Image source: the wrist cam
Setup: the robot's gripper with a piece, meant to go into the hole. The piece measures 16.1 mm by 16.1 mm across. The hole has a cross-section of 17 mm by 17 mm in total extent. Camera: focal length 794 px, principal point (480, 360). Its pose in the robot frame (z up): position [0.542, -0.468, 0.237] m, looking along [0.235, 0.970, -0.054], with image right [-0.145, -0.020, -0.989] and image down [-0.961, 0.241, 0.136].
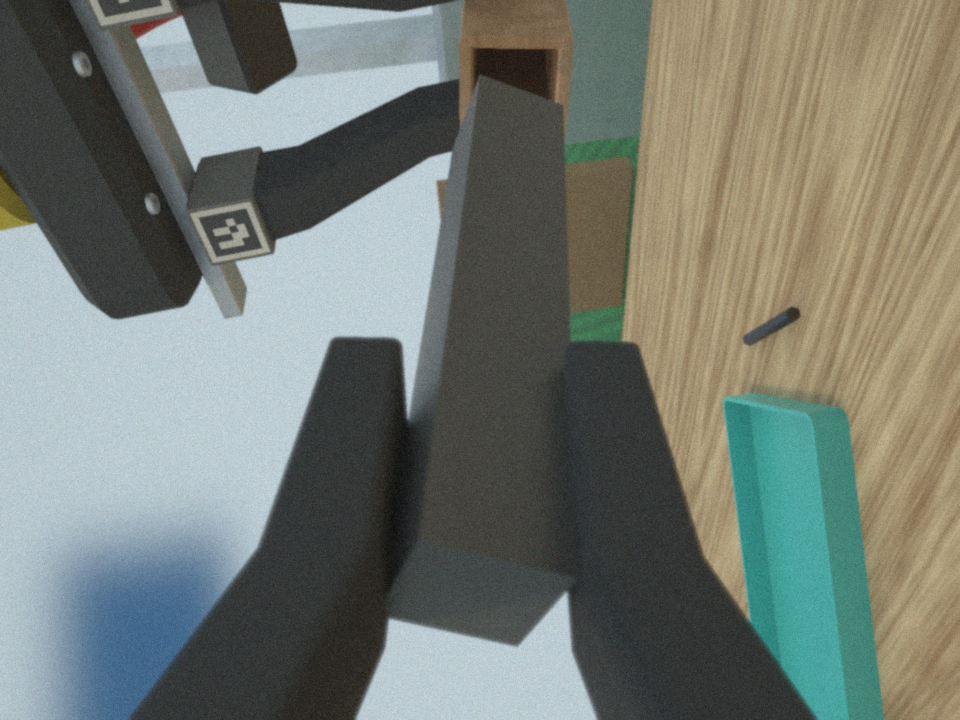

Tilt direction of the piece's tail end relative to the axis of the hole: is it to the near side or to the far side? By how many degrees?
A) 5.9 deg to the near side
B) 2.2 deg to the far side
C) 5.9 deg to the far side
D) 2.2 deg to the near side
B
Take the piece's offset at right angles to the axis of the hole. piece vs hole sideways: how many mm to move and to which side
2 mm, right
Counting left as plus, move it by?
-2 mm
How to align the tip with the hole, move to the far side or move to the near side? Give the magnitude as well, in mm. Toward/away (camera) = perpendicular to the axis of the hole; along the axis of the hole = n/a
1 mm to the far side
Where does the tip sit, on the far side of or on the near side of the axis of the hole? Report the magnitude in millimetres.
1 mm to the near side
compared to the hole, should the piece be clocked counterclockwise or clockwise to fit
counterclockwise
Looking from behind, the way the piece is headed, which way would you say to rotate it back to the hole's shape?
Counterclockwise.
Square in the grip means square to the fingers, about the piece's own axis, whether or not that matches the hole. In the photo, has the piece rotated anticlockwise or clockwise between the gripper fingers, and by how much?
It has rotated 18.9° clockwise between the fingers.
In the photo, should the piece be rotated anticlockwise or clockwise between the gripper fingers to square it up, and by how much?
It should be rotated 18.9° anticlockwise between the fingers.
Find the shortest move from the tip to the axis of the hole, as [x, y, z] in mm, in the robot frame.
[-0.8, 0.8, -1.7]
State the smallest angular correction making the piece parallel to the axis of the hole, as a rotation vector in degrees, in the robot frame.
[2, -2, 2]
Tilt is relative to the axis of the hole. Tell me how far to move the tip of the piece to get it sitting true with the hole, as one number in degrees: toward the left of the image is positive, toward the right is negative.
2.6°
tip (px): (506, 128)
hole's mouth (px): (514, 91)
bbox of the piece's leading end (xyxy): [452, 74, 563, 176]
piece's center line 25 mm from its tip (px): (500, 203)
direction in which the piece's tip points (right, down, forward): [0.06, -0.70, 0.71]
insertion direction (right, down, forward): [0.02, -0.67, 0.74]
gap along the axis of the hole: 19 mm
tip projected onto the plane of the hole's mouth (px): (505, 86)
